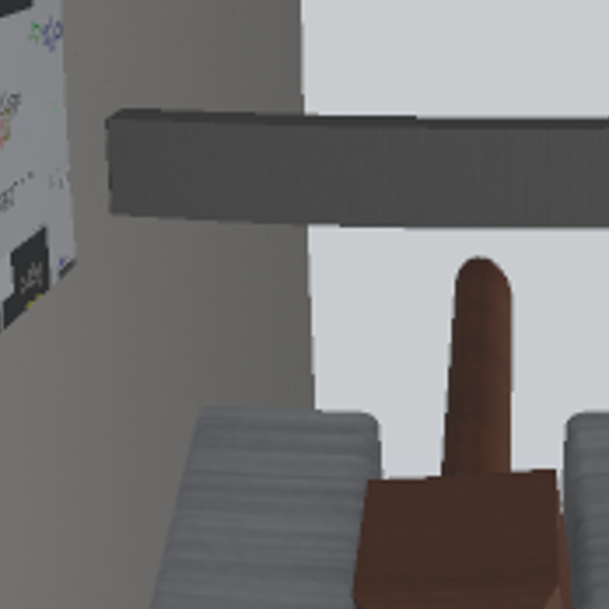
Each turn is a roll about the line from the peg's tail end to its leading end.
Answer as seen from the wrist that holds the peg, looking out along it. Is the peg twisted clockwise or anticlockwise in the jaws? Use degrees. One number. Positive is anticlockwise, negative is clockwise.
8
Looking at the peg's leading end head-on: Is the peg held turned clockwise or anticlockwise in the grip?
Clockwise
